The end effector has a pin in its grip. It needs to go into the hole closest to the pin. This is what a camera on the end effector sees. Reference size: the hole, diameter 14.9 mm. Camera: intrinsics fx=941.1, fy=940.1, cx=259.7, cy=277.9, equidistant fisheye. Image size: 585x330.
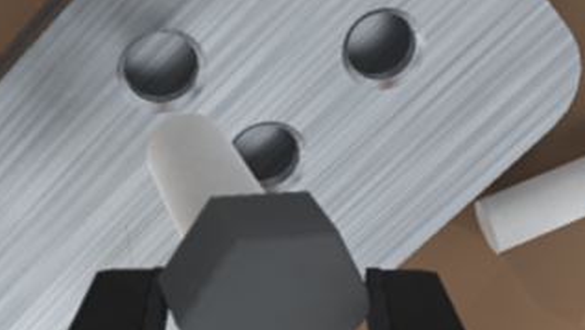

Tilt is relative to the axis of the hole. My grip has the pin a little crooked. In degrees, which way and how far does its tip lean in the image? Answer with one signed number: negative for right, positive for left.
6°
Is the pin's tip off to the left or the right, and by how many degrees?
The left, 6°
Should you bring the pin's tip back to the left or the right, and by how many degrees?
The right, 6°
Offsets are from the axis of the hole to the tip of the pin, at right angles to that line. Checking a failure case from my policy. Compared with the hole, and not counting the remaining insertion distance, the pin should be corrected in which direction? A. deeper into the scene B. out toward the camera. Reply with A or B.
B
